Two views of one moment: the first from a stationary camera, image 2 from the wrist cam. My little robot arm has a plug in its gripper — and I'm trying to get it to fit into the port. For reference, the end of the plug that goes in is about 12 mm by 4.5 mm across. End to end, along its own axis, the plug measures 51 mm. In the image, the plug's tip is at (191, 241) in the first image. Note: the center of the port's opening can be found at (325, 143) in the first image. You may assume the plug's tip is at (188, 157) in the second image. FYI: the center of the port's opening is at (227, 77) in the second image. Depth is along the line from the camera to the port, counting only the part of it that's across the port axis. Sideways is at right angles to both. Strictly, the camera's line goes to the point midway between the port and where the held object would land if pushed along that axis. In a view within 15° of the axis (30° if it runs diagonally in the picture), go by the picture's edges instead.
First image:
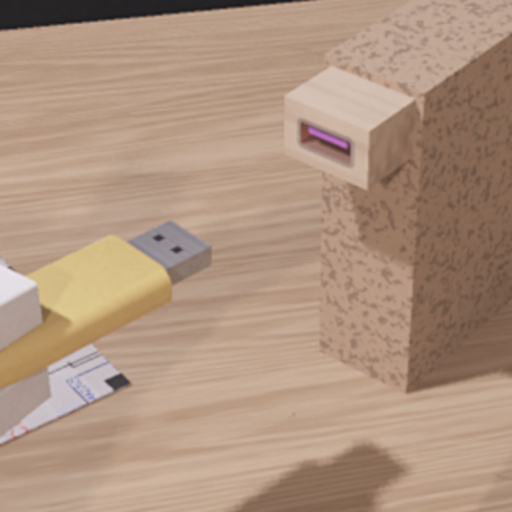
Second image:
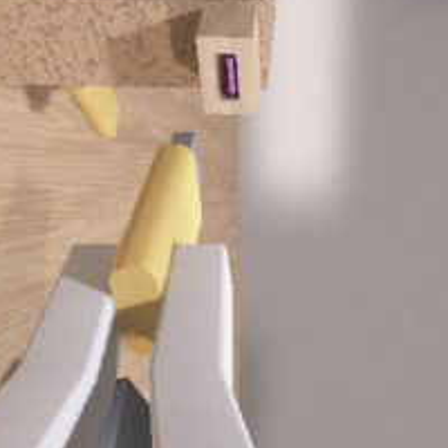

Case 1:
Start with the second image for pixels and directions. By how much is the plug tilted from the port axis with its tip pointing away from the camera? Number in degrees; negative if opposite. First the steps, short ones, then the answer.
Tip at (188, 157)
50 mm back along its center line: (141, 310)
If it were straight, that would be at (146, 343)
The difference has a component of 28.3 px toward the camera
At about 3.88 px/mm, that's 28.3 / 3.88 = 7.3 mm
Its tail end leans asin(7.3 / 50) = 8° that way, so its tip points away from the camera
Answer: +8
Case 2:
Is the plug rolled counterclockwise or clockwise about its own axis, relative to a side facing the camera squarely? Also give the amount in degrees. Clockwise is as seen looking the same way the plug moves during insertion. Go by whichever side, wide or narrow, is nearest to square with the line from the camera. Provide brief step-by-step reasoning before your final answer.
Across its tip, its midline runs from (177, 157) to (198, 157)
Square to the camera, that would run from (177, 154) to (198, 161)
So it's rolled about 22° counterclockwise
Answer: Counterclockwise, 22°
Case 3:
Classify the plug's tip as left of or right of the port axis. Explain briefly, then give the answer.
Tip at (188, 157), port at (227, 77)
Gap along the axis ≈ 37.6 mm
Pushed straight in, it lands at (208, 67)
Its miss has a component of 20.9 px left
Scale that way ≈ 4.05 px/mm
Offset = 20.9 / 4.05 = 5.2 mm
Answer: Left
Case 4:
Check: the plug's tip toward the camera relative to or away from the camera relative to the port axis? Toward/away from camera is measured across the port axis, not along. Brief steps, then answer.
The second image: tip at (188, 157), port at (227, 77)
The first image: tip at (191, 241), port at (325, 143)
Let g be the gap along the axis, d the offset away from the second image's camera, and s the offset to the right in the second image
s ≈ -5.1 mm
In the second image it looks 17.9 mm out along the axis: 0.51 g + 0.86 d + 0.02 s = 17.9
In the first image it looks 31.1 mm out along the axis: 0.73 g - 0.32 d - 0.6 s = 31.1
Solving: g = 37.8 mm, d = -1.5 mm
Answer: Toward
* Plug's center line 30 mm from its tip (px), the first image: (61, 308)
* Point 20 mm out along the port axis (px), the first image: (262, 186)
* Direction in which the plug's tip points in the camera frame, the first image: [0.71, -0.41, 0.58]
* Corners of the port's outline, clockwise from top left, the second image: (214, 53), (236, 53), (239, 99), (219, 99)
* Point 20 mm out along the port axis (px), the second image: (219, 122)
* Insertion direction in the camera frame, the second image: [0.01, -0.74, 0.67]
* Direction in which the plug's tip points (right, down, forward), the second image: [0.00, -0.63, 0.78]
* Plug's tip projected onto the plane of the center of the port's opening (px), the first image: (314, 157)
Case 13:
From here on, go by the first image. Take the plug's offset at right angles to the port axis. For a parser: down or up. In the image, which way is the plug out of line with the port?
down
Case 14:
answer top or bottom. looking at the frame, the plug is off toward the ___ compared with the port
bottom
